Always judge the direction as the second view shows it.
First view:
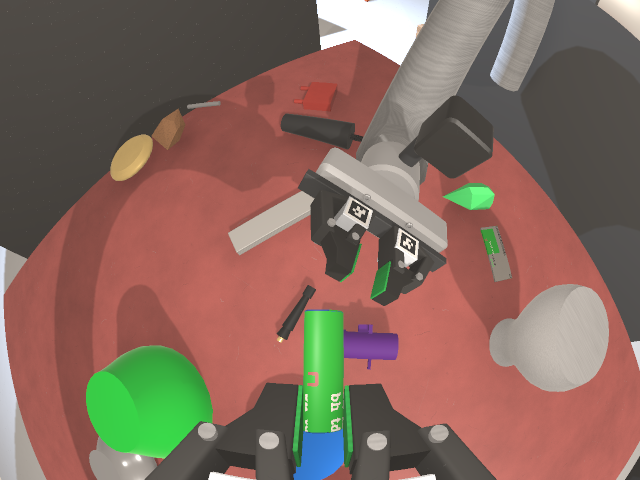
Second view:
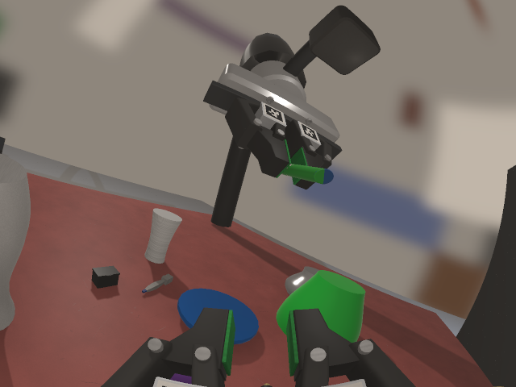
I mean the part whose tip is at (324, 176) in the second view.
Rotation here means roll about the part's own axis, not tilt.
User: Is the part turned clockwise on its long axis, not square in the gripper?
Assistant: no

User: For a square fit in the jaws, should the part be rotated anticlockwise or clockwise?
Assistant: clockwise
